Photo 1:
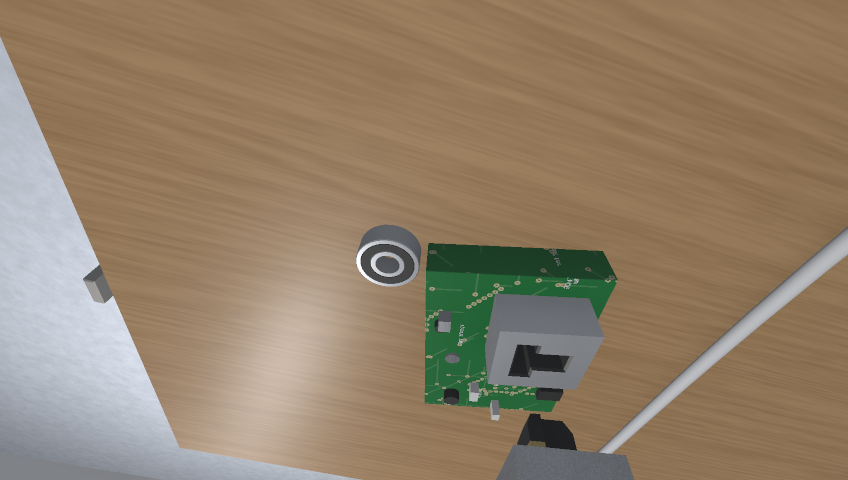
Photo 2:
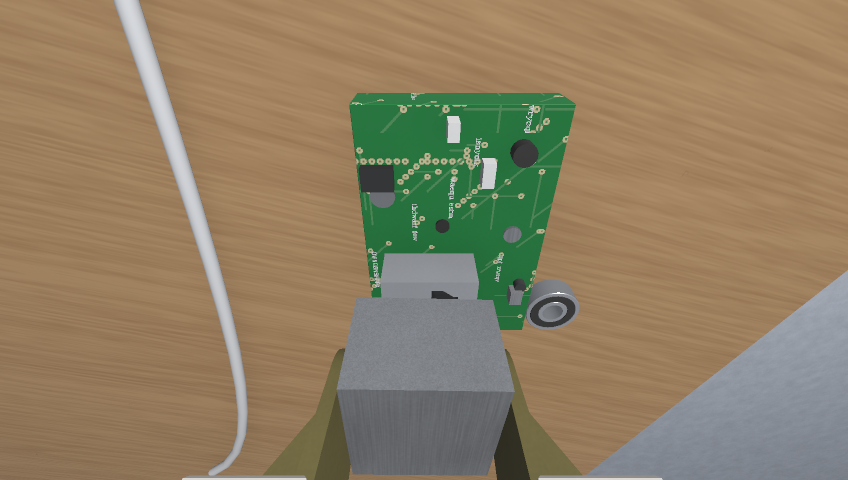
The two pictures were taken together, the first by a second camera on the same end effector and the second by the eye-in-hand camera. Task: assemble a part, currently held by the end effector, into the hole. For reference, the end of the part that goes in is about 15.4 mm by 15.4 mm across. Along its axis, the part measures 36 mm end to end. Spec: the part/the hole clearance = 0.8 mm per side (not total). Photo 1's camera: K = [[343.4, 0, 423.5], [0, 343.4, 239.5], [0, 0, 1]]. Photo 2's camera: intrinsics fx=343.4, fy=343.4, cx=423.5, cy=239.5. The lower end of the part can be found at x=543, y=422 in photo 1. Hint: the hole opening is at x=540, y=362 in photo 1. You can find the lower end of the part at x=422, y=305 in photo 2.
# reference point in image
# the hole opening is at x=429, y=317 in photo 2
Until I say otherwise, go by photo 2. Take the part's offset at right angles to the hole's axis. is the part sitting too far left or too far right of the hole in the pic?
too far left
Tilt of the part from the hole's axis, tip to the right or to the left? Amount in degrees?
0°
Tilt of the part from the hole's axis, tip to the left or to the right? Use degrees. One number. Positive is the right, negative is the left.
0
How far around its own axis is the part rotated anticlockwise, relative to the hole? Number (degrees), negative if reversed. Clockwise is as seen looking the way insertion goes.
-2
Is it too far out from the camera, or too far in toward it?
Too far in toward the camera, 17.2 mm.
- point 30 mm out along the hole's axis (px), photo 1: x=563, y=466
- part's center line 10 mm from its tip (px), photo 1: x=549, y=455
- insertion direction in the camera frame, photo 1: [0.07, -0.63, 0.78]
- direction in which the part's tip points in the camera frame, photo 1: [0.07, -0.62, 0.78]
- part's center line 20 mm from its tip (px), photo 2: x=422, y=366
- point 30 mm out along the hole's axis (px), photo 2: x=430, y=401
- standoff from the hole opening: 11.4 mm
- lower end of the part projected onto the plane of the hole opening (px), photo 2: x=422, y=278
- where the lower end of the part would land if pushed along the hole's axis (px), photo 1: x=536, y=389
